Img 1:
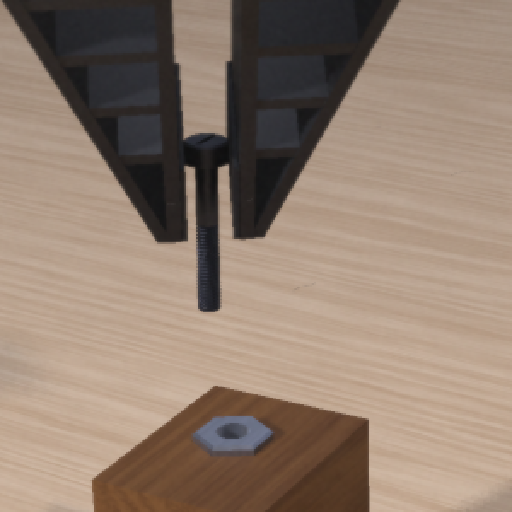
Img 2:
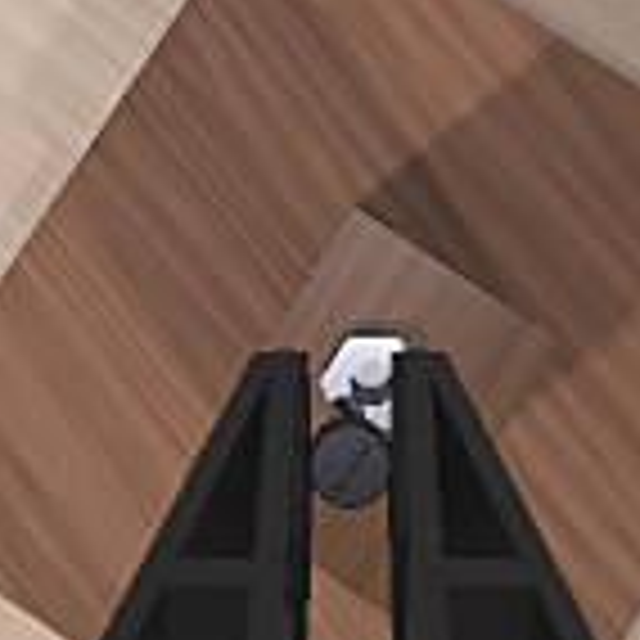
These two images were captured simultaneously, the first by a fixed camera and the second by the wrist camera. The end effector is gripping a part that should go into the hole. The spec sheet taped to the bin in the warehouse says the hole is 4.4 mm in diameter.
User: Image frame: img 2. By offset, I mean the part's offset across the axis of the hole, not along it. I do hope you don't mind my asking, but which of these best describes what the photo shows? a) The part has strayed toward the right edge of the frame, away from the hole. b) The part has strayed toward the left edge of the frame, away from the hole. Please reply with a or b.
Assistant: b
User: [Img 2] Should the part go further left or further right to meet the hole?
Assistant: right
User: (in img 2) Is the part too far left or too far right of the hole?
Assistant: left
